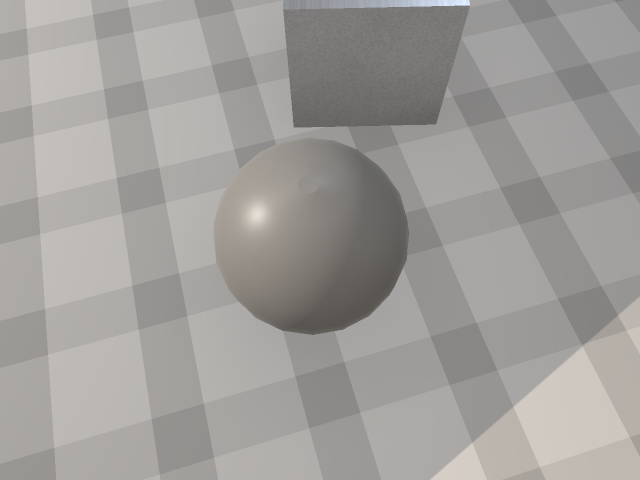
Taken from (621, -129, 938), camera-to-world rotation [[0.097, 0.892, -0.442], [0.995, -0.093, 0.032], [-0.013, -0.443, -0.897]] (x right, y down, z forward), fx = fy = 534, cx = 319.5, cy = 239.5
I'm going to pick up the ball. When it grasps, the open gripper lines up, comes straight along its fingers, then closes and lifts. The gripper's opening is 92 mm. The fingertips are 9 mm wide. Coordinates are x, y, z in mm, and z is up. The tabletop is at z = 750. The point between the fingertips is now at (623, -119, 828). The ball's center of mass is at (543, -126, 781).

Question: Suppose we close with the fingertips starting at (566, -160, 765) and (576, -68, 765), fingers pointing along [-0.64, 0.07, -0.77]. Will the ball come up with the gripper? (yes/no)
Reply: no
